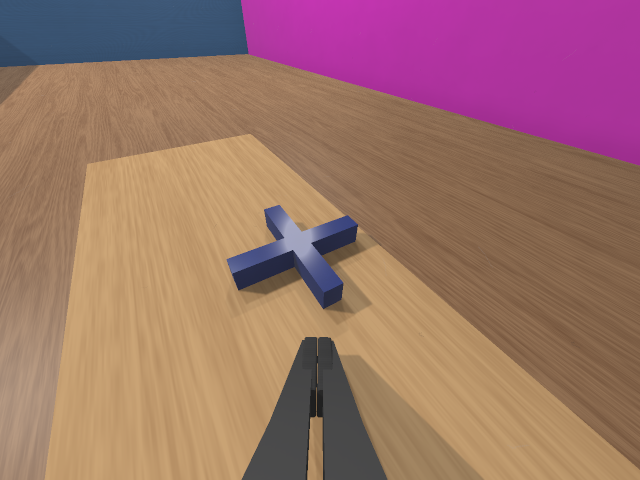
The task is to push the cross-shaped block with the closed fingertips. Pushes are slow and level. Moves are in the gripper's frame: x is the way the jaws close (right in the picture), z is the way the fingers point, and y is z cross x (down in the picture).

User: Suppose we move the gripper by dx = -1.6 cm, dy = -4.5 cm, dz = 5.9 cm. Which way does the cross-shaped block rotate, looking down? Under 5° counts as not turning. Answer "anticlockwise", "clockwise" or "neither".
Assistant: anticlockwise

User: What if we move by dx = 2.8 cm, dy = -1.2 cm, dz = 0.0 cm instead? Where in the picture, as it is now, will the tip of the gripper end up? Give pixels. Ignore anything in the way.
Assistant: [366, 328]

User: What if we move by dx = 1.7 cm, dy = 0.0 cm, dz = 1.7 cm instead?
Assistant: [343, 334]
